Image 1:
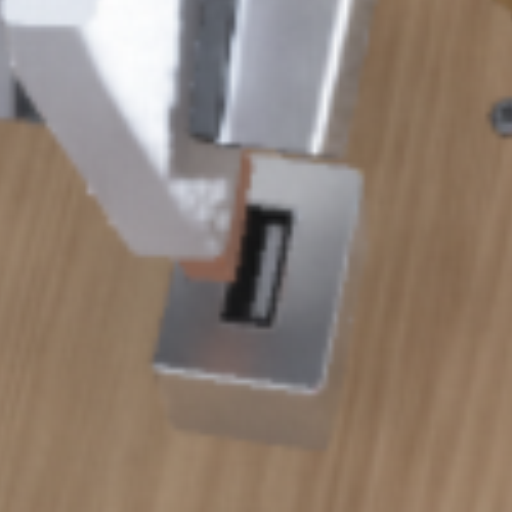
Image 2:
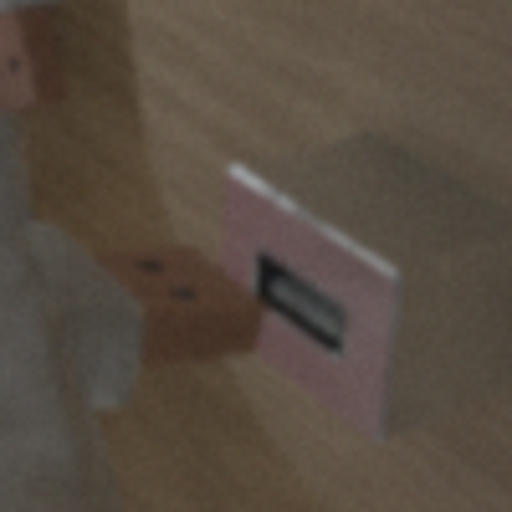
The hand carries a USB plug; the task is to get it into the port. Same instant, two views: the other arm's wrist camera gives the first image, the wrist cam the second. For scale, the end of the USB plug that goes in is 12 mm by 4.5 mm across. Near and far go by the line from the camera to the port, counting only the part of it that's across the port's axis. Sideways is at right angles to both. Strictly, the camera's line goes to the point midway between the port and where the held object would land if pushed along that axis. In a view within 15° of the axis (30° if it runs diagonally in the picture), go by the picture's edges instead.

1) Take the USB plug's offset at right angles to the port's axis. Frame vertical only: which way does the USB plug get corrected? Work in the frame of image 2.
Toward the bottom
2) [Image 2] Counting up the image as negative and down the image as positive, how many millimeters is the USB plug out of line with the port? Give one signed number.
-2.2 mm
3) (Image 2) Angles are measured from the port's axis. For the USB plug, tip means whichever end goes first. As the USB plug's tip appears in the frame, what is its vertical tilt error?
Tip tilted down
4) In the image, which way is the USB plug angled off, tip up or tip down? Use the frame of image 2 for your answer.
Tip down
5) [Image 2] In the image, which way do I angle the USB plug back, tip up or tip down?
Tip up
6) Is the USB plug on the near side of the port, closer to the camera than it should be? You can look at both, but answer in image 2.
Yes
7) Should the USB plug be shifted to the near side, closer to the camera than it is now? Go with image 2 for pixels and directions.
No
